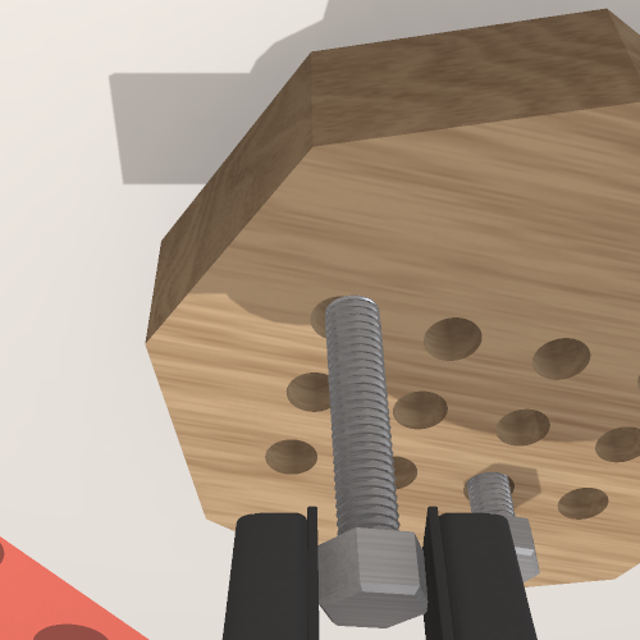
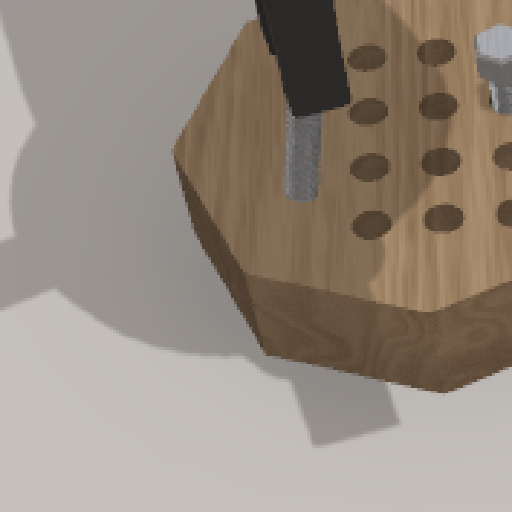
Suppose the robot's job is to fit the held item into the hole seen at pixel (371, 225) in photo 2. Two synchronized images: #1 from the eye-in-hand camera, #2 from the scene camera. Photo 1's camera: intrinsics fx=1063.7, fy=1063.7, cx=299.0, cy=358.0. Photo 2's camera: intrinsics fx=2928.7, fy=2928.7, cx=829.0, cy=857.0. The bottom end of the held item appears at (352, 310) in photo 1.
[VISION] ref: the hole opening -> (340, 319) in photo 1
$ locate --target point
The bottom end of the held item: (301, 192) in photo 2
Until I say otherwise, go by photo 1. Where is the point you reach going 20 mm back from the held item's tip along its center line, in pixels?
(364, 475)
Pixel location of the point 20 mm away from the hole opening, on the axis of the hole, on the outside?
(345, 440)
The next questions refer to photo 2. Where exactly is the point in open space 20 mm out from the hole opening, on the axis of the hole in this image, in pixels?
(354, 142)
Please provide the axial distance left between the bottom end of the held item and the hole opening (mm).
11.1
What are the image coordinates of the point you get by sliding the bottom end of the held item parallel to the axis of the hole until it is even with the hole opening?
(312, 237)
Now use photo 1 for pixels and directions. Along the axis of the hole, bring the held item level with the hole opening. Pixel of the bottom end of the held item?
(348, 248)
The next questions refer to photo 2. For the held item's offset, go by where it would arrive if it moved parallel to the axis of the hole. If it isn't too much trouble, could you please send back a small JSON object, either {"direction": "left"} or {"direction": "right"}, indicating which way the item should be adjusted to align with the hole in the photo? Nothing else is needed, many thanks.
{"direction": "right"}
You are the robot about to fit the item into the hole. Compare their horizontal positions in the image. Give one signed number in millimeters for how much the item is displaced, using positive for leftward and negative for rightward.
+10.8 mm
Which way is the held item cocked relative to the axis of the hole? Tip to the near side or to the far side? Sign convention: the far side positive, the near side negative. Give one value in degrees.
-3
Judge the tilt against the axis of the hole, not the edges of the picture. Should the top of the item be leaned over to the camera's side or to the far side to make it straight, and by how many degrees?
To the camera's side, 3 degrees.
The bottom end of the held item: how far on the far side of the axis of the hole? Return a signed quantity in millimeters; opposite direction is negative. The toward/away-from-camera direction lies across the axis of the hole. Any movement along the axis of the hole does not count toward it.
-0.4
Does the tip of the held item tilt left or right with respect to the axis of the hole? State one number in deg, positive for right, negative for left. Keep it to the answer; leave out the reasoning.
-12
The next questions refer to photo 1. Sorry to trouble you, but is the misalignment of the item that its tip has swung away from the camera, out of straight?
No
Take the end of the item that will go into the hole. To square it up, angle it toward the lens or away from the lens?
Away from the lens
